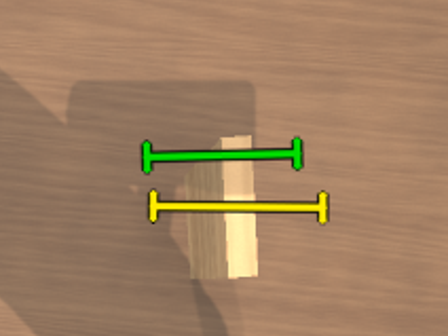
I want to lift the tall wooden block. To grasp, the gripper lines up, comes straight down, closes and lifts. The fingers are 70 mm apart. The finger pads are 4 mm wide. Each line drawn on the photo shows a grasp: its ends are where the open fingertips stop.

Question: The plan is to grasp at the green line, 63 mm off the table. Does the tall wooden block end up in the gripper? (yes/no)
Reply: yes
